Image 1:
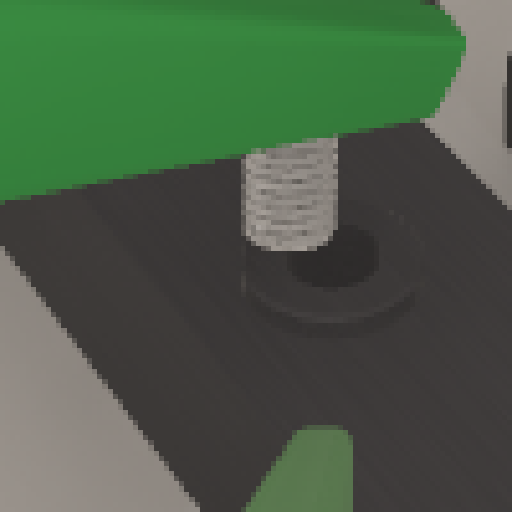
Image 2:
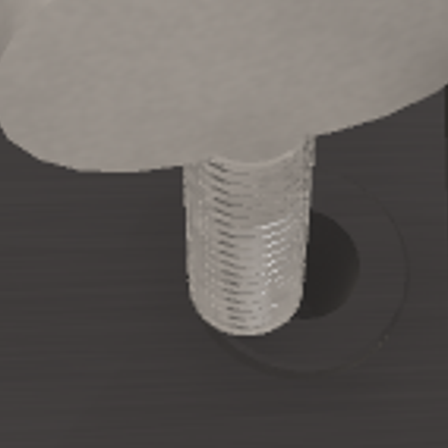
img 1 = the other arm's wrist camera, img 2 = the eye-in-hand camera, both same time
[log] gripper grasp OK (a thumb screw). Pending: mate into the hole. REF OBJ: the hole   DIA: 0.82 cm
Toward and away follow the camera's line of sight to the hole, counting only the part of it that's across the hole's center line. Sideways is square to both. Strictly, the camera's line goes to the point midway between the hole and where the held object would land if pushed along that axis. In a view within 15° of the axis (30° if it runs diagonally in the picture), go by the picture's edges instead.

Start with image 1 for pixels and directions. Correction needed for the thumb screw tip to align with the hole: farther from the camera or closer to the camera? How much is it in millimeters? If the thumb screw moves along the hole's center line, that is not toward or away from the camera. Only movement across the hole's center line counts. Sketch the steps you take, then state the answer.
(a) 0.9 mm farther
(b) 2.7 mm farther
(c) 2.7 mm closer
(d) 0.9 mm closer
Image 1: tip at [288, 229], hole at [332, 255]
Image 2: tip at [245, 286], hole at [301, 263]
Let g be the gap along the axis, d the offset away from image 1's camera, and s the offset to the right in image 1
s ≈ -3.6 mm
In image 1 it looks 2.3 mm out along the axis: 0.75 g + 0.66 d + 0.01 s = 2.3
In image 2 it looks -2.8 mm across the axis (right is positive): -1.0 d + 0.02 s = -2.8
Solving: g = 0.7 mm, d = 2.7 mm
Answer: c
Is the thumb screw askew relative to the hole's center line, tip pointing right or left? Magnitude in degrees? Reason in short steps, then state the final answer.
Tip at [288, 229]
10 mm back along its center line: [290, 125]
If it were straight, that would be at [285, 136]
The difference has a component of 5.9 px right
At about 12.25 px/mm, that's 5.9 / 12.25 = 0.5 mm
Its upper end leans asin(0.5 / 10) = 3° that way, so its tip points left
Answer: 3° left
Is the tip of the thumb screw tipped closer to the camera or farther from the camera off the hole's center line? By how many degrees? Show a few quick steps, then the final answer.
If it were straight, the thumb screw would be seen about 49° from end-on
It's seen about 58° from end-on
Its upper end leans 58 - 49 = 9° farther from the camera, so its tip points closer to the camera
Answer: 9° closer
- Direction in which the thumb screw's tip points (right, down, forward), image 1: [-0.05, 0.87, 0.50]
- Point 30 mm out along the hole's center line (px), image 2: [390, 65]
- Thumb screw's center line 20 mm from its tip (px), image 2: [248, 134]
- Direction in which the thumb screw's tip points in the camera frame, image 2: [-0.01, 0.46, 0.89]
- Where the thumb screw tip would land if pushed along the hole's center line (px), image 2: [244, 289]
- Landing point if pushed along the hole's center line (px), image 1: [288, 235]
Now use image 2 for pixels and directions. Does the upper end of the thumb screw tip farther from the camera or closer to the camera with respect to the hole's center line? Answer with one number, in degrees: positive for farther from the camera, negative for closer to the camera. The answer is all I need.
3
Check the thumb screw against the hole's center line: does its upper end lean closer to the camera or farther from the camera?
Farther
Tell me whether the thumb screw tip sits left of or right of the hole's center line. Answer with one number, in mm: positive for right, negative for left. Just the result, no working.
-2.9
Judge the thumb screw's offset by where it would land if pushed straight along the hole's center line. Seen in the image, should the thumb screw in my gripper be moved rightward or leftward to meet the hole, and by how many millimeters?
Rightward, 2.9 mm
